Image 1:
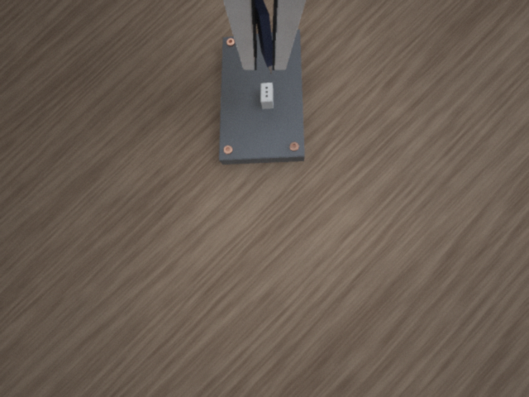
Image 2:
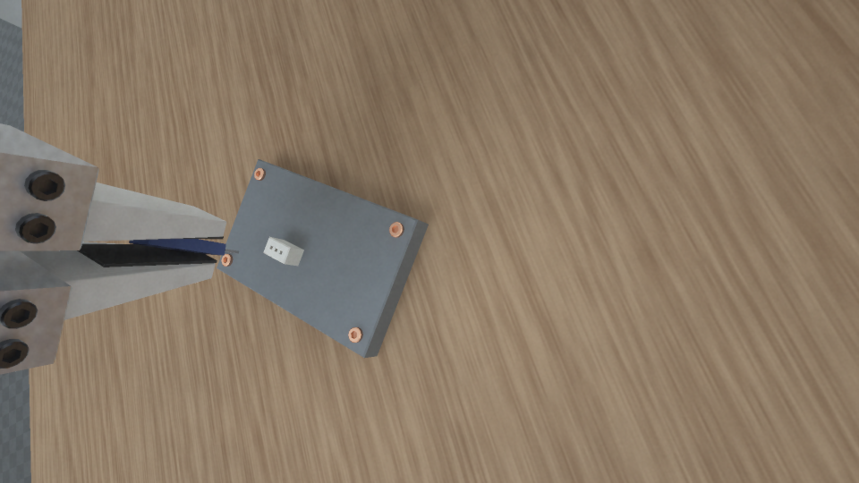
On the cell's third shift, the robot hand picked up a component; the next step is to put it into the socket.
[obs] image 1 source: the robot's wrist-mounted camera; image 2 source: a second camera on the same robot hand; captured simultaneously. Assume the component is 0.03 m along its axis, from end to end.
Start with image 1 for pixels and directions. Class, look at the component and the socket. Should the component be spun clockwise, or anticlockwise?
clockwise
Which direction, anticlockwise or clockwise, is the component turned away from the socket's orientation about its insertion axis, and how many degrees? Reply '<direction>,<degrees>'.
anticlockwise,18
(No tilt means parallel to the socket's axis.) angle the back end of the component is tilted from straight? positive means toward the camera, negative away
-2°
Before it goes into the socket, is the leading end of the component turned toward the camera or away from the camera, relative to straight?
toward
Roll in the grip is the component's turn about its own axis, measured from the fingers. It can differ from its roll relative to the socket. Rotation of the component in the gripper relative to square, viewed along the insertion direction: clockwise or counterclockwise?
Counterclockwise
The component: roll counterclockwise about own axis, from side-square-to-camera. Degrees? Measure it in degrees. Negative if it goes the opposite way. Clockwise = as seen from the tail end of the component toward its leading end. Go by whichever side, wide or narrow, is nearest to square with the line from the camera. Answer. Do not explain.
11
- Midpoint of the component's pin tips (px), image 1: (269,69)
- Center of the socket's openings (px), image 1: (266,91)
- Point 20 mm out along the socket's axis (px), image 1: (261,64)
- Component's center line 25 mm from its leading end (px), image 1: (262,18)
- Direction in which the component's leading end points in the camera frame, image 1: [0.13, 0.22, 0.97]
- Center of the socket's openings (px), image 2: (275,249)
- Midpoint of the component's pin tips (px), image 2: (232,251)
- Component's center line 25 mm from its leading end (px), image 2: (156,239)
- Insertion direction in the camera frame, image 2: [0.45, 0.16, 0.88]
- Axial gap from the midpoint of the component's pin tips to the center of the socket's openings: 16.8 mm
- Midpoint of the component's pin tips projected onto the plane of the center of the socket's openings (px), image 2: (272,258)
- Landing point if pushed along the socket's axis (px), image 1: (272,91)
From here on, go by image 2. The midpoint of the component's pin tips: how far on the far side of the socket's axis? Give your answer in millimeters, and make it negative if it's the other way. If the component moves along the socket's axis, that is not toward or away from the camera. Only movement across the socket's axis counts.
0.8
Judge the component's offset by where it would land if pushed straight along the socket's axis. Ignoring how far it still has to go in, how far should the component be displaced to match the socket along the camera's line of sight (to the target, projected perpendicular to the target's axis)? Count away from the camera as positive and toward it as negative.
-0.8 mm
